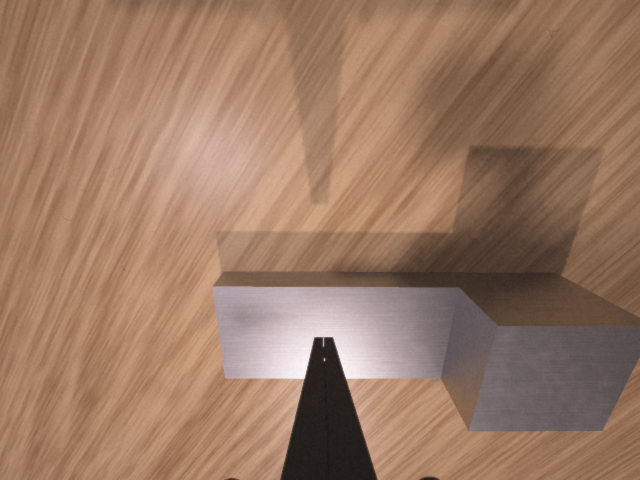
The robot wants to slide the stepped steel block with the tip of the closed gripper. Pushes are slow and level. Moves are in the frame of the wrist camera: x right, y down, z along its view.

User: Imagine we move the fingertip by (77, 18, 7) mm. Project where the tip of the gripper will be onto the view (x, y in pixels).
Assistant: (516, 379)

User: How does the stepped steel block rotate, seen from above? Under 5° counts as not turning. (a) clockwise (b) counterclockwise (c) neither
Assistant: c

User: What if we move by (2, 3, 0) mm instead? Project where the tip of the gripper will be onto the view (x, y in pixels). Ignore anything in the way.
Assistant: (327, 349)

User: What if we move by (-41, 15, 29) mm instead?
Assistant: (237, 348)

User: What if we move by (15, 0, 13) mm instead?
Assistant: (359, 329)

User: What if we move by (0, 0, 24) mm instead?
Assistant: (322, 321)

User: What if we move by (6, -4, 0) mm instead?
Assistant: (340, 329)
